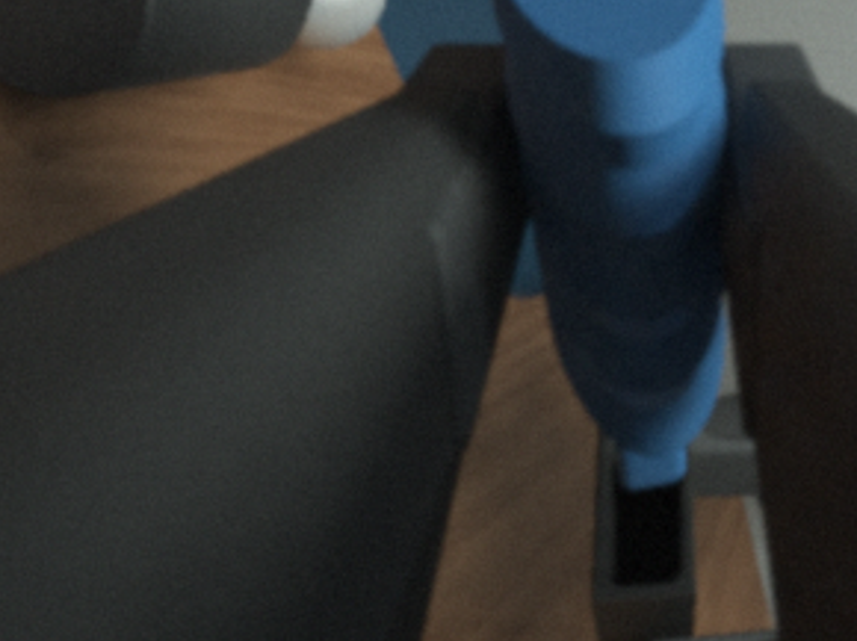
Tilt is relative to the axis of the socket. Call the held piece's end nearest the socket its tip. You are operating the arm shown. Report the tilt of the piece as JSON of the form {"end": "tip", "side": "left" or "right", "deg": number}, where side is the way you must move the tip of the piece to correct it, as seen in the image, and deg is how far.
{"end": "tip", "side": "left", "deg": 2}
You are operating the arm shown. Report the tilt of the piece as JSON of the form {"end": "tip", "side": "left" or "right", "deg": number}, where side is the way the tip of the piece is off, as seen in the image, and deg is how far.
{"end": "tip", "side": "right", "deg": 2}
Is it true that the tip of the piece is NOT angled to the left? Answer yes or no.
yes
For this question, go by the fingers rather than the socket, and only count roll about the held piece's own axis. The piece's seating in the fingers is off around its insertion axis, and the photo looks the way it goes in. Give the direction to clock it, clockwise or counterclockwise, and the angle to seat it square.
clockwise, 8°
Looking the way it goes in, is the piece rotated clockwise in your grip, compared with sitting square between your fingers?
No
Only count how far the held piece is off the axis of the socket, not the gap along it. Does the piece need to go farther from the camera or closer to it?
Closer to the camera, by 4.5 mm.
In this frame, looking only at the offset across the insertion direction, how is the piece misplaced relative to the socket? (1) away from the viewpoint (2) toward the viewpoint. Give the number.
1
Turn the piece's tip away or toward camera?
away
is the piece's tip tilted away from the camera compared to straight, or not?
no
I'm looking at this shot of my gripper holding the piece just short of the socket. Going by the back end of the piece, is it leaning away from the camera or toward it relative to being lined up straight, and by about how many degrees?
Away from the camera, 8°
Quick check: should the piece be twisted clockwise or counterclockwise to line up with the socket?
clockwise
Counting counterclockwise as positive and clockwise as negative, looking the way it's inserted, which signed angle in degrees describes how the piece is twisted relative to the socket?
8°
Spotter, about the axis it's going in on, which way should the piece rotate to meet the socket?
Clockwise
